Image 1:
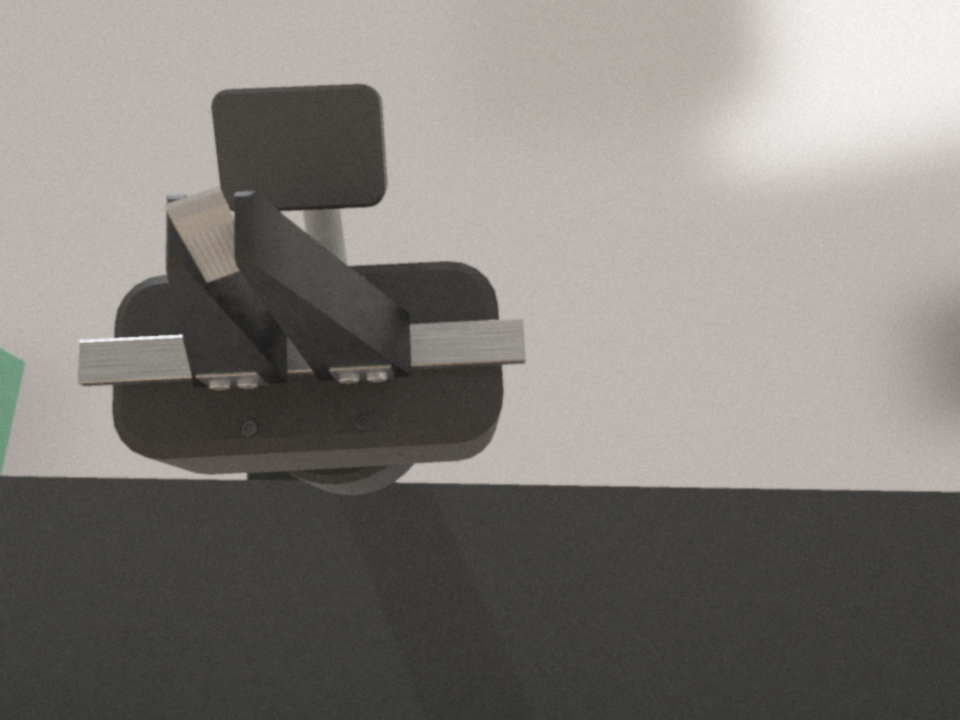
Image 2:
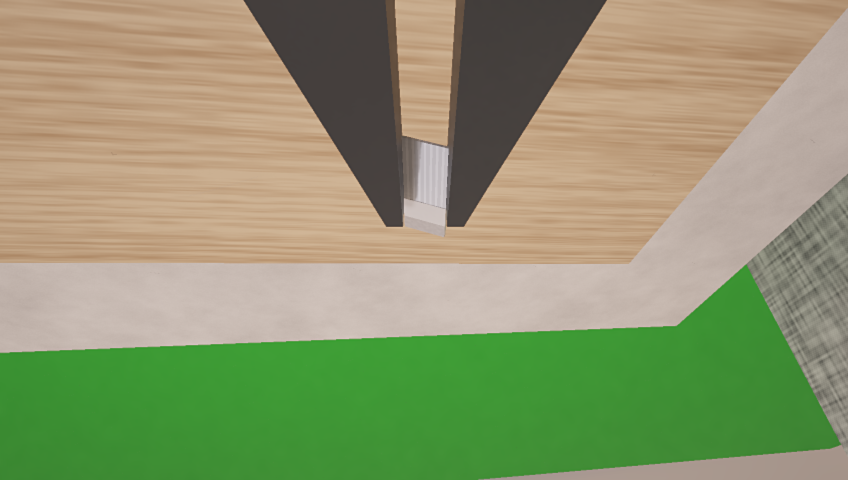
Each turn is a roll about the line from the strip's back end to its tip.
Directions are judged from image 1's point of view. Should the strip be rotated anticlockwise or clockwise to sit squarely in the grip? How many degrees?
clockwise, 19.8 degrees
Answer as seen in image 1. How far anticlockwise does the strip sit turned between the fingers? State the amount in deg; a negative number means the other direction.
19.8
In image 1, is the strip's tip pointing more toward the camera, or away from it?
toward
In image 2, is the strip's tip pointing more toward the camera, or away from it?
away
